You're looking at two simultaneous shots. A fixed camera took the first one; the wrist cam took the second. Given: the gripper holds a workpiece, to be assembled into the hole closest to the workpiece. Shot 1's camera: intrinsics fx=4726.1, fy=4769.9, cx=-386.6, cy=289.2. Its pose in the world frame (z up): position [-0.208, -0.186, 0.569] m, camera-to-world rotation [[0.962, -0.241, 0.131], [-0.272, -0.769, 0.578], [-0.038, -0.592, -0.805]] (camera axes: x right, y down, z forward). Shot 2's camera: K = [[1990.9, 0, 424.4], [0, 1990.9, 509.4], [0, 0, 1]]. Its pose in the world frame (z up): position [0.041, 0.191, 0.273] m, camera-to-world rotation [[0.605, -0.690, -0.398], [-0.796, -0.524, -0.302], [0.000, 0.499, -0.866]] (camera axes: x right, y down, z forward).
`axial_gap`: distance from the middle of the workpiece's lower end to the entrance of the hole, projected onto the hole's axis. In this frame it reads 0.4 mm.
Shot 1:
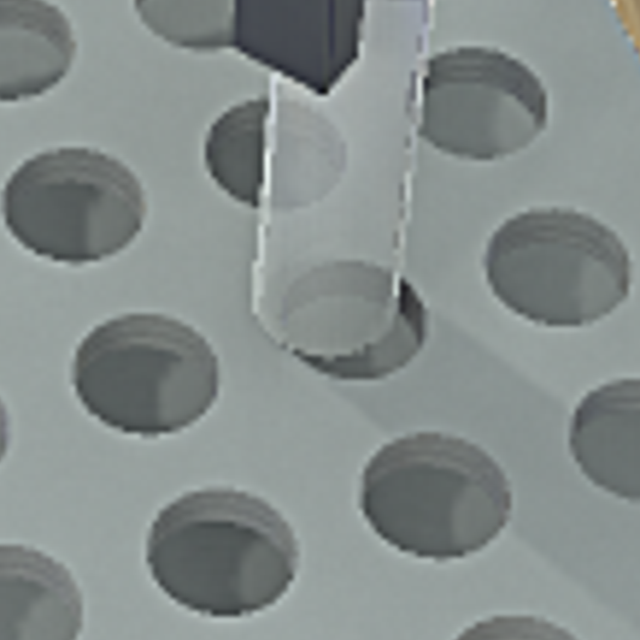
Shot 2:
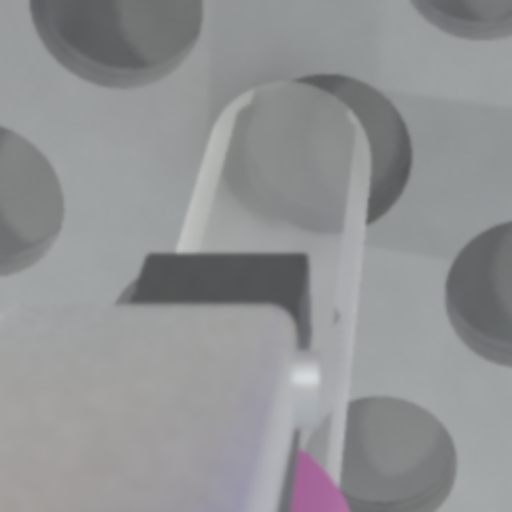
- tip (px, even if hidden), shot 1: (324, 303)
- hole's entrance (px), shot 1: (353, 320)
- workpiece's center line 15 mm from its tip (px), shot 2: (280, 207)
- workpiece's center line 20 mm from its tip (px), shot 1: (333, 214)
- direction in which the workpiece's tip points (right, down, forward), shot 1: [0.06, 0.58, 0.81]
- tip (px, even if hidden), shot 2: (290, 157)
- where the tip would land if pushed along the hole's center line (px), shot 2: (290, 156)
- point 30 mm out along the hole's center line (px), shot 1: (373, 183)
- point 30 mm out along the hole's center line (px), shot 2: (316, 254)
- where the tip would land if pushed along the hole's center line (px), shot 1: (324, 304)
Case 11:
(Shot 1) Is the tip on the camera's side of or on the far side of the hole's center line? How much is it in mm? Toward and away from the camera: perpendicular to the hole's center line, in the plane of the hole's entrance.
far side, 1.8 mm
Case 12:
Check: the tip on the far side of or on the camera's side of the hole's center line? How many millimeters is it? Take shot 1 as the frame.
far side, 1.8 mm
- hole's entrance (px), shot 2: (328, 155)
